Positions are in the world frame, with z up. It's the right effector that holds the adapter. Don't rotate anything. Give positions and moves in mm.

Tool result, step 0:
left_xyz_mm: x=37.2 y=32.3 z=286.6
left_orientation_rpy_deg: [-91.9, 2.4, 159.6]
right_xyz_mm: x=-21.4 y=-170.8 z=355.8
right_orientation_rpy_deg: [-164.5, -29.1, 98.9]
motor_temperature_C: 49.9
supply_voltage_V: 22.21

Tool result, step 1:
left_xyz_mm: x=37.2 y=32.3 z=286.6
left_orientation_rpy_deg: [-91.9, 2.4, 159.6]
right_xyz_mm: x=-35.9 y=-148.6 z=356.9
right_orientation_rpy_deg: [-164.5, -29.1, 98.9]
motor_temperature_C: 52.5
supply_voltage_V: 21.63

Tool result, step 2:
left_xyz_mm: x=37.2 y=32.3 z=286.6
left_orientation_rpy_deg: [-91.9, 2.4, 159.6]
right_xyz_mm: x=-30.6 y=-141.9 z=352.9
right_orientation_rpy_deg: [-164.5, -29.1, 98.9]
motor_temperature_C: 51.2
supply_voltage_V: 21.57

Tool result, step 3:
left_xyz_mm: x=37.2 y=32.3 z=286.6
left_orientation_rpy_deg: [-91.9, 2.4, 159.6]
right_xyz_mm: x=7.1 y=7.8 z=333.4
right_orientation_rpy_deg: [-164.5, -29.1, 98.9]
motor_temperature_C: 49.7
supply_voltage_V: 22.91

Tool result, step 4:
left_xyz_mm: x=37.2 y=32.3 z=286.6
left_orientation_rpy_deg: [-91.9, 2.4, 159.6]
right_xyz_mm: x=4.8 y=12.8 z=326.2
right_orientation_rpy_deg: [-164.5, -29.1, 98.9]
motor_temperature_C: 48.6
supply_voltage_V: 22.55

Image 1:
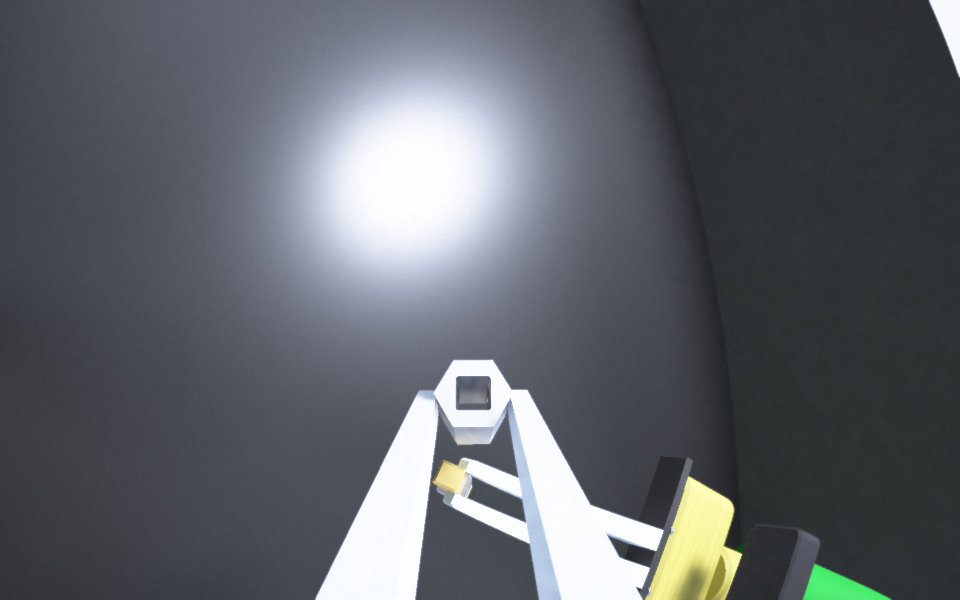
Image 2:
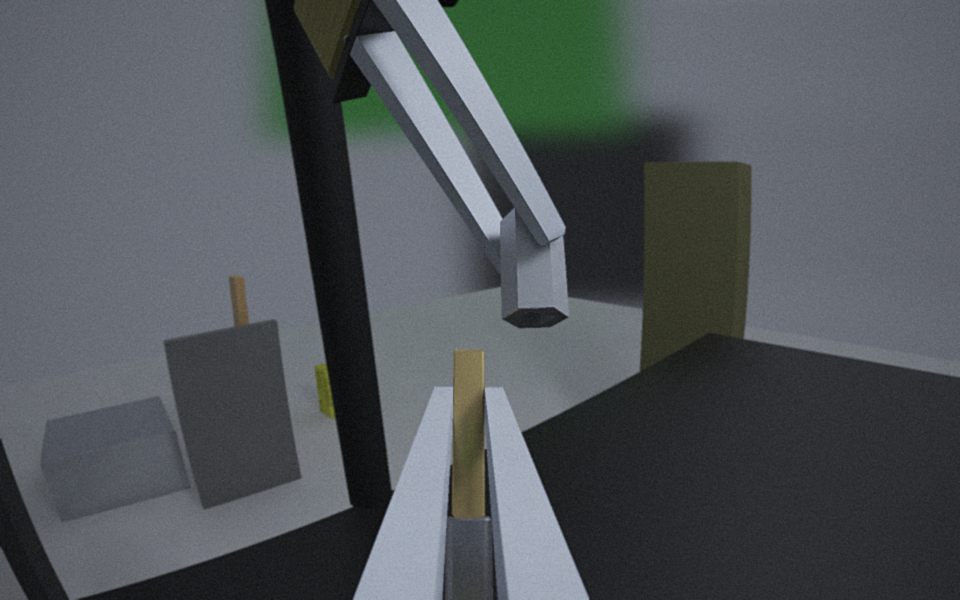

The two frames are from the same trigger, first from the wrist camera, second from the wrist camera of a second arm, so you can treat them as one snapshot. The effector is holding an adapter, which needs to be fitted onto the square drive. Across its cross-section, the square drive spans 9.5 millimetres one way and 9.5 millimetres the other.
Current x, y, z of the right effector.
x=4.8 y=12.8 z=326.2
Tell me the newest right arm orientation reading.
[-164.5, -29.1, 98.9]
